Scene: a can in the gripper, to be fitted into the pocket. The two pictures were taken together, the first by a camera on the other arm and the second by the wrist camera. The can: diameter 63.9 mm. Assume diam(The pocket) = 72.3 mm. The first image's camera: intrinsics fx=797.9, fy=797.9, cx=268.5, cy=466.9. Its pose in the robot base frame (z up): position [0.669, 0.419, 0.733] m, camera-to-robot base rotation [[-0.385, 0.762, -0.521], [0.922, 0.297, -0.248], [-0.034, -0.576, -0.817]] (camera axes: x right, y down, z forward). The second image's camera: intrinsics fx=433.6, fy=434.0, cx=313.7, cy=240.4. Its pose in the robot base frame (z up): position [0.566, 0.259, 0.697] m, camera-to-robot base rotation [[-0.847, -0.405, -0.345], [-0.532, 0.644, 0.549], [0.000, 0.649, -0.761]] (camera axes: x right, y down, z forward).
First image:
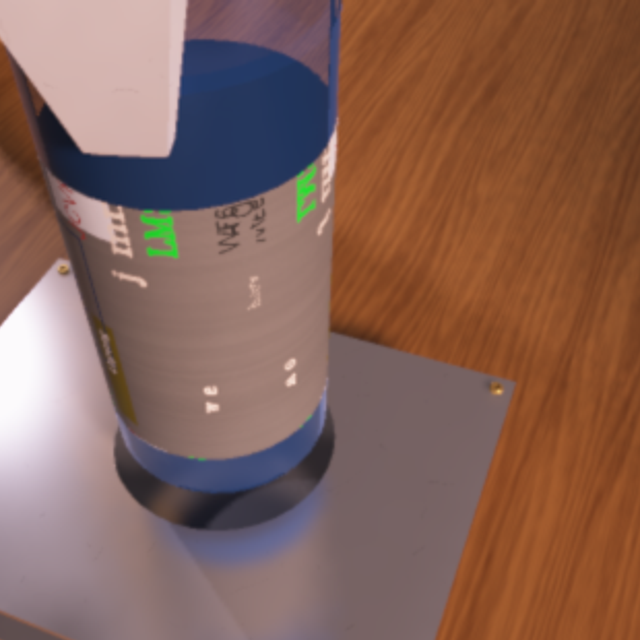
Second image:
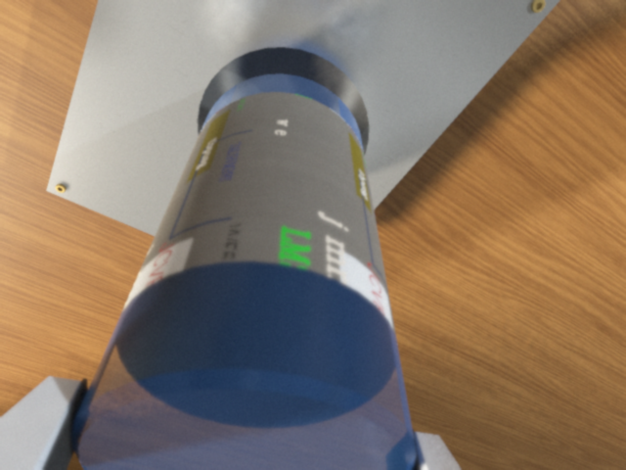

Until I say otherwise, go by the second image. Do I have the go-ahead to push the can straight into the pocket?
Yes. It's lined up and straight, so push it straight in.
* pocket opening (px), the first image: (223, 434)
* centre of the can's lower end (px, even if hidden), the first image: (223, 411)
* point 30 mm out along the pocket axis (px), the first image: (215, 372)
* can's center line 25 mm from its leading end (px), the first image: (216, 355)
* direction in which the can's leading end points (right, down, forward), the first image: [0.03, 0.58, 0.82]
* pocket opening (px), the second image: (283, 136)
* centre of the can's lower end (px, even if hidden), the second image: (282, 152)
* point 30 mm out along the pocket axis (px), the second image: (279, 174)
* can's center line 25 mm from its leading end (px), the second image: (278, 186)
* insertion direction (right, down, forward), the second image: [0.00, -0.65, 0.76]
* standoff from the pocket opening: 11.5 mm
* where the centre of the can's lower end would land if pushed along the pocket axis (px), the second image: (284, 138)
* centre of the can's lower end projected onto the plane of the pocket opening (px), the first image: (226, 433)
